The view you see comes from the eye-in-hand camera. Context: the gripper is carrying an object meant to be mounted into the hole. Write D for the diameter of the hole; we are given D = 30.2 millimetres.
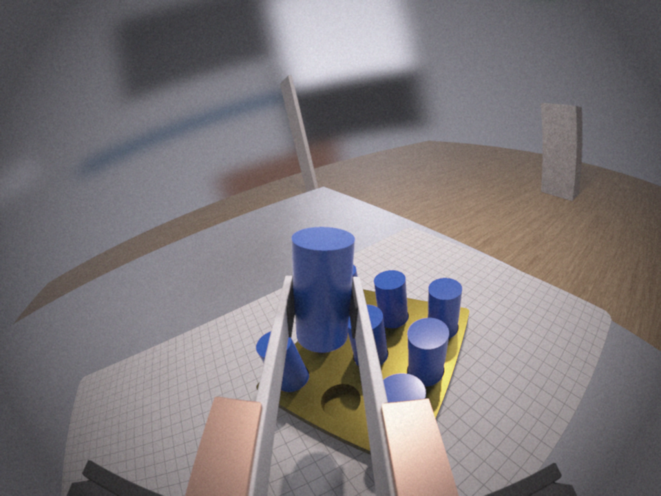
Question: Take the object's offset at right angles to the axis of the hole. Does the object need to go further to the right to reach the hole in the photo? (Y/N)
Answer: N
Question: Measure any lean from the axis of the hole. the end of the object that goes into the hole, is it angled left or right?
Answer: left
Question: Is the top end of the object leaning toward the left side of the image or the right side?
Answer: Right side
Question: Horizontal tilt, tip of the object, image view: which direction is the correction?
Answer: Right
